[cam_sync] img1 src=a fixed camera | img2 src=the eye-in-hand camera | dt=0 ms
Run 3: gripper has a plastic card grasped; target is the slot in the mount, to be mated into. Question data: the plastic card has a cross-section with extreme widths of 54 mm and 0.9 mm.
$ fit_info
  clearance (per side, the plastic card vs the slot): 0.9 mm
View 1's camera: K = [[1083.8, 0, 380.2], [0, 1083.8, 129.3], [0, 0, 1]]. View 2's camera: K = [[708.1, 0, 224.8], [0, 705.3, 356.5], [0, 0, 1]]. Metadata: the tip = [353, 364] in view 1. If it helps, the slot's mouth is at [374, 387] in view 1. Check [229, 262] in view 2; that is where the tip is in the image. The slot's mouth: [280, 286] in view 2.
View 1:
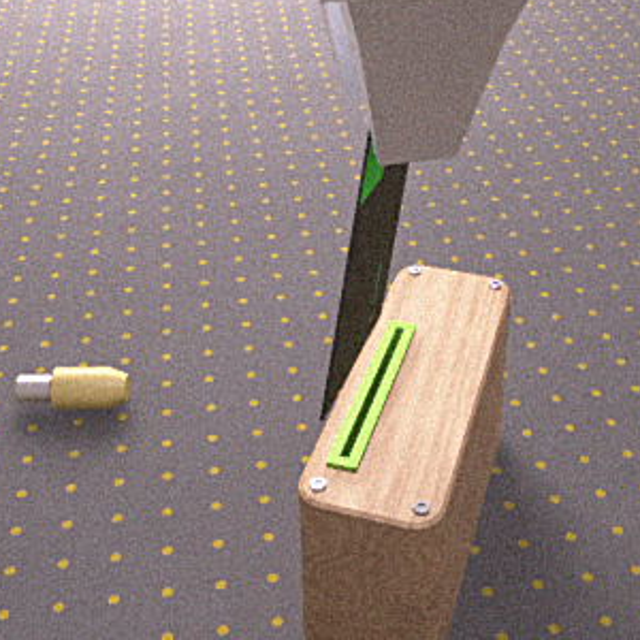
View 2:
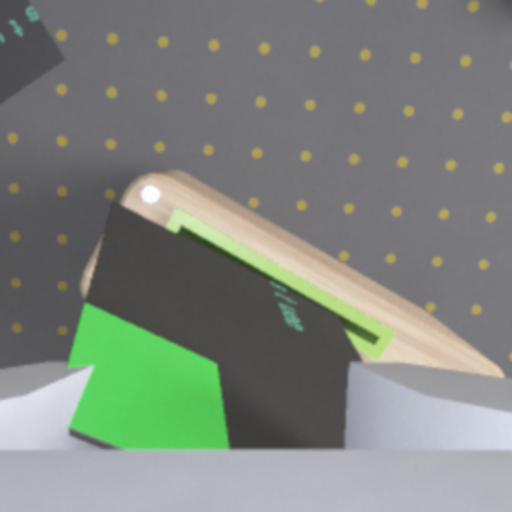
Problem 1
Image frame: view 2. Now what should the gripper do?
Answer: Tilt the plastic card's tail end 4° to the left and 10° toward the top of the picture, pivoting on its tip. Move the plastic card 12 mm to the right and 9 mm toward the bottom of the picture. Then slide it straight in.
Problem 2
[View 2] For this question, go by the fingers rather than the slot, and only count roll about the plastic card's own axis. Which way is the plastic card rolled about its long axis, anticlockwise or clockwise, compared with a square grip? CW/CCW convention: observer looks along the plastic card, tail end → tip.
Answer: Clockwise
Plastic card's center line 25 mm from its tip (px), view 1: [368, 279]
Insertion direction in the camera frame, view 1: [-0.01, 0.89, 0.46]
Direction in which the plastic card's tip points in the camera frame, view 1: [-0.16, 0.92, 0.35]
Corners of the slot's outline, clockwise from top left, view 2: [181, 224], [380, 337], [374, 346], [175, 234]
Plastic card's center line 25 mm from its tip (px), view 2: [241, 305]
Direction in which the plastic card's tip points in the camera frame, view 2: [-0.08, -0.43, 0.90]
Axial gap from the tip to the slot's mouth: 20 mm
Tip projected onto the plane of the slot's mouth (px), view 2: [229, 250]
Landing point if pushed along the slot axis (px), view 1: [353, 422]
